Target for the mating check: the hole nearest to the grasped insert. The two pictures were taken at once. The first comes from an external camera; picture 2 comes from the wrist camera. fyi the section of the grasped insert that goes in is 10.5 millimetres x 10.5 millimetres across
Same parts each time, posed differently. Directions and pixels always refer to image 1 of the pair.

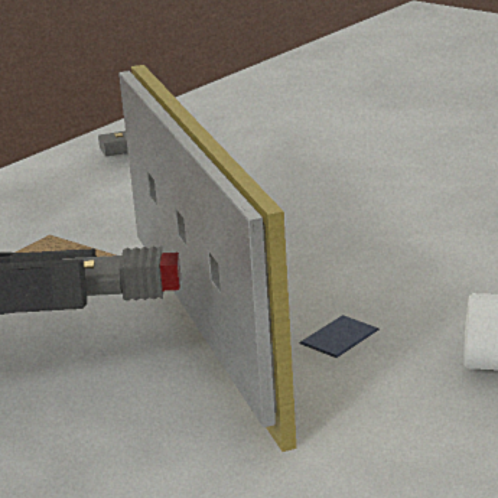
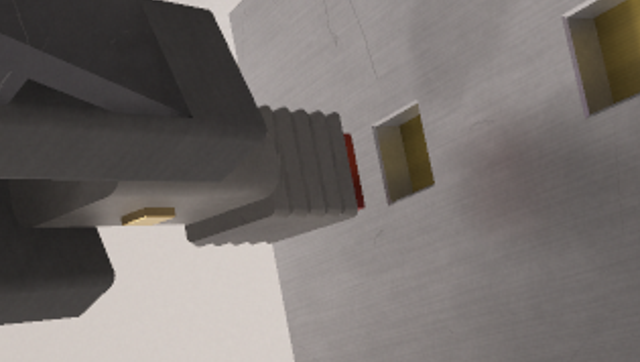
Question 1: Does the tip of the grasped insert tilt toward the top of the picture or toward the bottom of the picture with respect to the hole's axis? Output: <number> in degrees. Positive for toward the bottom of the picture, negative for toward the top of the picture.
8.5

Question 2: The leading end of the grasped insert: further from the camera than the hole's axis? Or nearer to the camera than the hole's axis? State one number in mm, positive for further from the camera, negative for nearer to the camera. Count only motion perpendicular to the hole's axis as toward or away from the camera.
-1

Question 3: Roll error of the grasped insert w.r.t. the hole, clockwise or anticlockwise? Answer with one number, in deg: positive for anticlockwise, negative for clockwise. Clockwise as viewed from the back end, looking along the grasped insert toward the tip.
-0.3

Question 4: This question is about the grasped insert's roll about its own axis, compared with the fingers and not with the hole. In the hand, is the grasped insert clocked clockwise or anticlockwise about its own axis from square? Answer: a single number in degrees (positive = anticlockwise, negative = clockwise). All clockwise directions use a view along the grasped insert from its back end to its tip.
-18.8
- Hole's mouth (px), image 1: (214, 272)

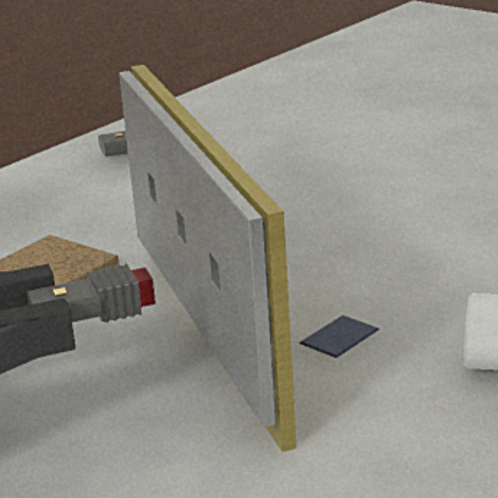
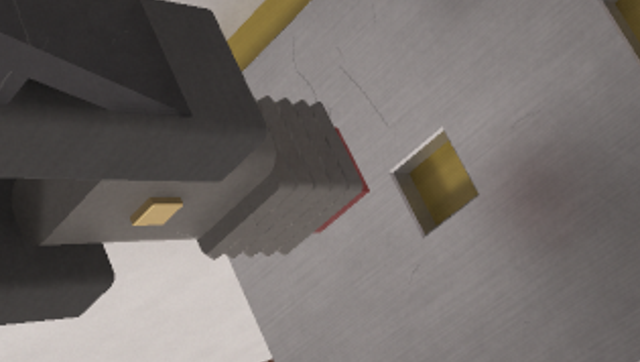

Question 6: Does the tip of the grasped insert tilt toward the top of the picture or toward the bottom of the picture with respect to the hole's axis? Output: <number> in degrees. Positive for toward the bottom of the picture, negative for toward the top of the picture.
0.0

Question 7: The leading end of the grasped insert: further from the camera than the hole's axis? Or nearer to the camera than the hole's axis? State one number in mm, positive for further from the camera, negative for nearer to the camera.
0

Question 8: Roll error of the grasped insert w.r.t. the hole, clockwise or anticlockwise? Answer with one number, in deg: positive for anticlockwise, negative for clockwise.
0.0

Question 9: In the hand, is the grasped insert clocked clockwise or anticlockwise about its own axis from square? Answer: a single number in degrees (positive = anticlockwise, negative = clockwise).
0.0
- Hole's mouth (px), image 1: (214, 272)

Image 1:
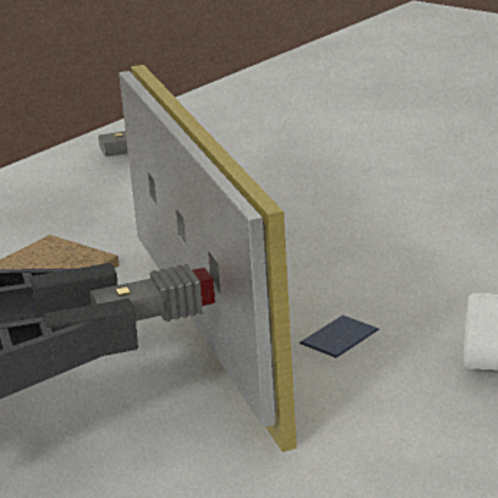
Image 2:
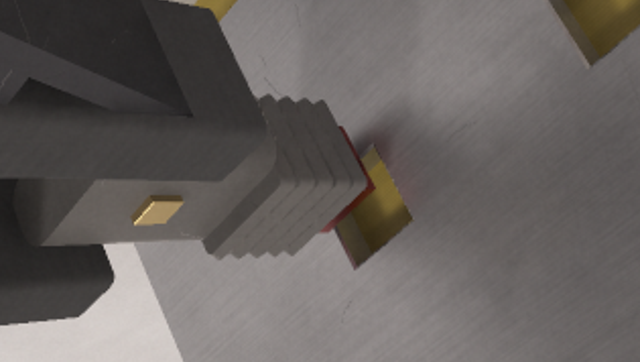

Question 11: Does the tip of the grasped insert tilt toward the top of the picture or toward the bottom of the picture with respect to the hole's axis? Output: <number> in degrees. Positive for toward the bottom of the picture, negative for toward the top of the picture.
0.0

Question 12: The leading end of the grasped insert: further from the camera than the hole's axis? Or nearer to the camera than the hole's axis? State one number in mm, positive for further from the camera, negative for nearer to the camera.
2

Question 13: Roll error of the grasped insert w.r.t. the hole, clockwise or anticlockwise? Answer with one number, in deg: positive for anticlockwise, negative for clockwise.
0.6

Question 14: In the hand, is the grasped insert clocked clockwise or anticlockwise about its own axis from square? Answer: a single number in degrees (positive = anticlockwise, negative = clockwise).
2.0
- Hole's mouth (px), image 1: (214, 272)

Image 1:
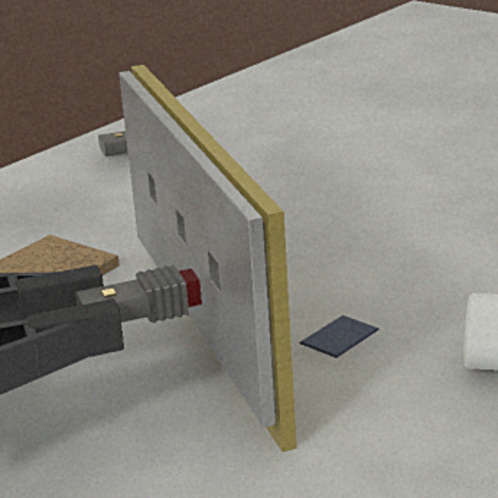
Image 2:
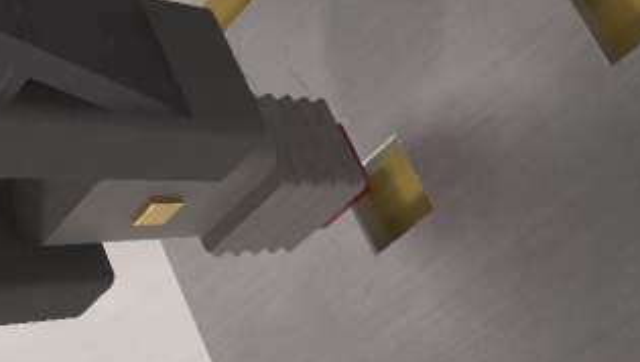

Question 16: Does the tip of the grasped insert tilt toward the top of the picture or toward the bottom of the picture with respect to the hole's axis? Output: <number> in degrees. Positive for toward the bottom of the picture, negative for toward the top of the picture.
0.0

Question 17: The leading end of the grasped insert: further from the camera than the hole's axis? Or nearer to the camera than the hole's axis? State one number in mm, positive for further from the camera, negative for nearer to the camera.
1

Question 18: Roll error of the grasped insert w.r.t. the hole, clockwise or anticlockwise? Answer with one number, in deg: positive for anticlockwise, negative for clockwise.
0.0

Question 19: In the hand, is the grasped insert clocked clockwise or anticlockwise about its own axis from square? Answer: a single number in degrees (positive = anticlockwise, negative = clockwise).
0.0
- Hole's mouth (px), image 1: (214, 272)

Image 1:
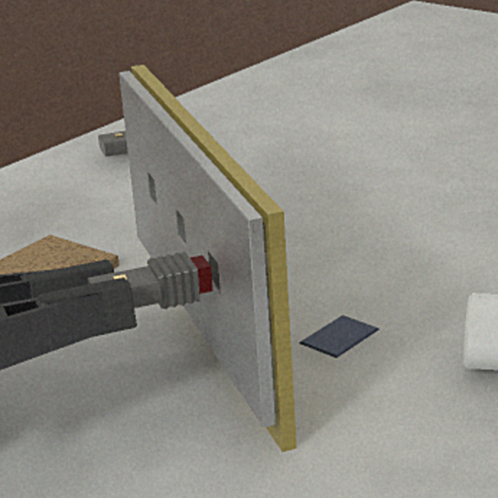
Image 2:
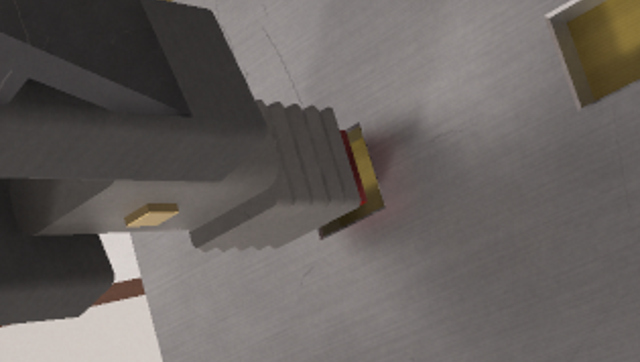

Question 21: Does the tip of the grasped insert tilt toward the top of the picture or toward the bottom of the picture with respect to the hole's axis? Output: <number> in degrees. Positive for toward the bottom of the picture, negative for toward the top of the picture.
0.1

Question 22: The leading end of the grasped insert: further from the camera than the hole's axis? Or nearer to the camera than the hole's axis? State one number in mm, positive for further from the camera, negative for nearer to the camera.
0

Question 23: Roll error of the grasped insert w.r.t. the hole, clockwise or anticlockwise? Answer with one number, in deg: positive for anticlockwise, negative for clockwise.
0.0

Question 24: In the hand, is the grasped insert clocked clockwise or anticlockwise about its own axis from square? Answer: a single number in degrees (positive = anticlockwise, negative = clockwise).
-11.3
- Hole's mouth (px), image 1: (214, 272)
